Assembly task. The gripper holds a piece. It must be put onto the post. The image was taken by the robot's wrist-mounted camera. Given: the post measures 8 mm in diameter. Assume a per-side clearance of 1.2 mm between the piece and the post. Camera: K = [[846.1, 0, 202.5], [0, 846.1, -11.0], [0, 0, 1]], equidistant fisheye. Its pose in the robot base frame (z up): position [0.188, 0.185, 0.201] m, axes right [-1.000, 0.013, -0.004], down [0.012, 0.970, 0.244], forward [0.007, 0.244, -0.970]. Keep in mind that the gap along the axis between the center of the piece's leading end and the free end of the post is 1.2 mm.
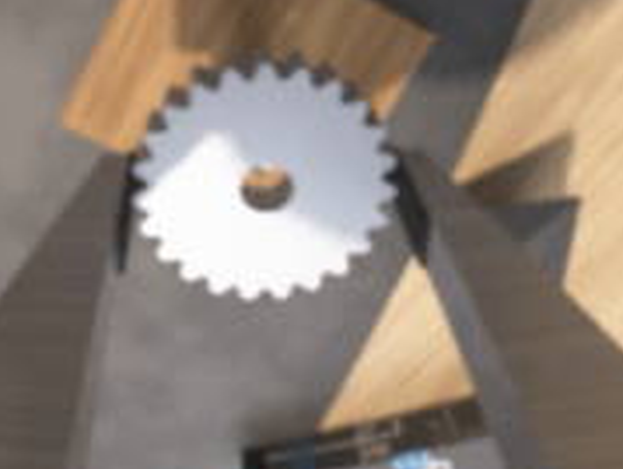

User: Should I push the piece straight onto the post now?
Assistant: Yes. It's lined up and straight, so guide it straight on.

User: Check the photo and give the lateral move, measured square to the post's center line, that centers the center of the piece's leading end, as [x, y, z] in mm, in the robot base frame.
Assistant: [-0.7, -0.6, 0.0]

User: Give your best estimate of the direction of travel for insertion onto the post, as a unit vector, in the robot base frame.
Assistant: [0.00, 0.00, -1.00]

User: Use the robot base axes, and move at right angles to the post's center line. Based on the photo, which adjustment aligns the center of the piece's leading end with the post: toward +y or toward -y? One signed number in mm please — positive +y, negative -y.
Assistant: -0.6
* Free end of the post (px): (265, 159)
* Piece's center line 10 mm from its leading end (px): (265, 188)
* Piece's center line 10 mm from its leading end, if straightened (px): (265, 188)
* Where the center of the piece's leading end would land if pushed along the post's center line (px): (262, 162)
